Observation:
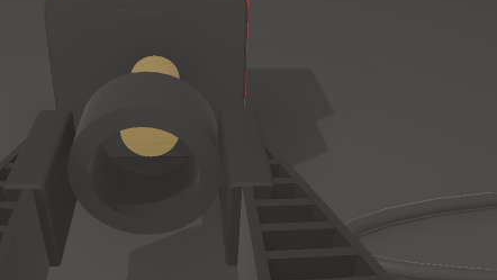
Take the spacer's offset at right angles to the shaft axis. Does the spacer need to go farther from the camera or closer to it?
Farther from the camera, by 1 mm.
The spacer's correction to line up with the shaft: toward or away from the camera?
Away
